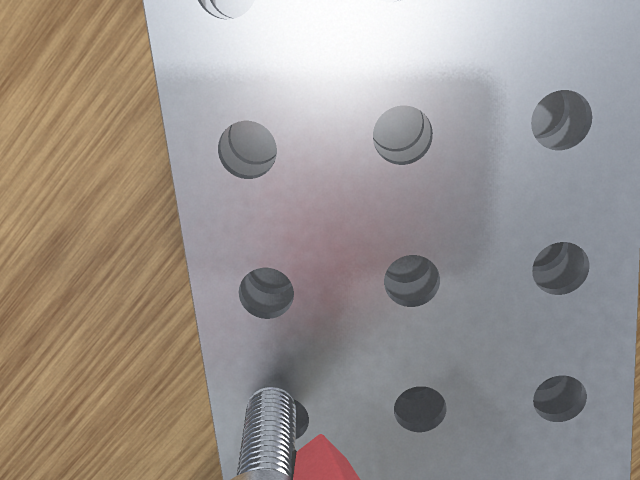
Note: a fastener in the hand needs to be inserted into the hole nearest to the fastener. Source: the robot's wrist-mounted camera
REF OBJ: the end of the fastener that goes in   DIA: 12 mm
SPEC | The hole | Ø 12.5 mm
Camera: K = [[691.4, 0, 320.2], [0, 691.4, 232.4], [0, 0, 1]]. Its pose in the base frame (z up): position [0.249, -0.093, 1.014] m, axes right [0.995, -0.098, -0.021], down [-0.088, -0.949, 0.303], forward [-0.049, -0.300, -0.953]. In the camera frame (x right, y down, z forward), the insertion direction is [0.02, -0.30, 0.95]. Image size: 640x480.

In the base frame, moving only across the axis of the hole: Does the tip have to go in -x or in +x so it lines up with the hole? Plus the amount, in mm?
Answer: +x, 2.3 mm

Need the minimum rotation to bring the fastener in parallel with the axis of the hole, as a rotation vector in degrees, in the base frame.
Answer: [2, -3, 0]

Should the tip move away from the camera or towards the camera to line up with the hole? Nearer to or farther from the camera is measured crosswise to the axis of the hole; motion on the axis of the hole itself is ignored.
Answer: Away

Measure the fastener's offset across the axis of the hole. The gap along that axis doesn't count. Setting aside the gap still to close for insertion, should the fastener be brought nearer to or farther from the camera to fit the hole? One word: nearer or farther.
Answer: farther

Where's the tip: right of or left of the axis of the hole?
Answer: Left

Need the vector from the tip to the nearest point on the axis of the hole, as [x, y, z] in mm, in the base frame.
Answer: [2.3, -3.7, 0.0]

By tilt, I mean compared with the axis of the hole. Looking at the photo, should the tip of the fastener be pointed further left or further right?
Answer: It should be pointed further right.

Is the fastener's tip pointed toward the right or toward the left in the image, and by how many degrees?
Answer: Toward the left, 2°

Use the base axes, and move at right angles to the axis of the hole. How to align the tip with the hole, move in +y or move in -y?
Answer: -y

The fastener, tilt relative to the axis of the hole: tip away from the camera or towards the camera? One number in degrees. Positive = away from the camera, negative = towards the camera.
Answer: 3

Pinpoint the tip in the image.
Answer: [271, 408]

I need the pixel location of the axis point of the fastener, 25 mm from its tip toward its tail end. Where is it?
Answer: [266, 471]

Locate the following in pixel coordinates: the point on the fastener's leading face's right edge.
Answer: [295, 411]

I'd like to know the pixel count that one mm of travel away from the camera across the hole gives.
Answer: 3.6

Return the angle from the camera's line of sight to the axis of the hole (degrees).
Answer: 33 degrees

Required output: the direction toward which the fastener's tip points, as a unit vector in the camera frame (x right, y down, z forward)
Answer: [-0.03, -0.26, 0.96]

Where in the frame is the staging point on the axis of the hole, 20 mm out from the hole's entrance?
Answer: [276, 472]

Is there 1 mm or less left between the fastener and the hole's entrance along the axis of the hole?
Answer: Yes

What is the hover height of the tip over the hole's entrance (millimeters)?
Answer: 0.5 mm

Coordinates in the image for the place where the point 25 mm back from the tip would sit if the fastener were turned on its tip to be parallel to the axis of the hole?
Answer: [260, 475]

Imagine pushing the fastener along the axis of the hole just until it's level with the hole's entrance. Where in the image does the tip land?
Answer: [271, 407]
